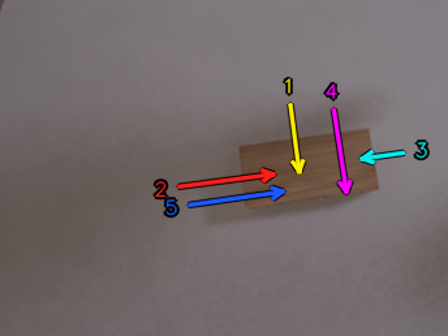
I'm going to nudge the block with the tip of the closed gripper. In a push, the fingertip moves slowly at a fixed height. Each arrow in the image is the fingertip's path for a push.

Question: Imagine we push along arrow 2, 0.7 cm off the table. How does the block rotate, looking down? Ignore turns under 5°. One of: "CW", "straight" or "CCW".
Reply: straight
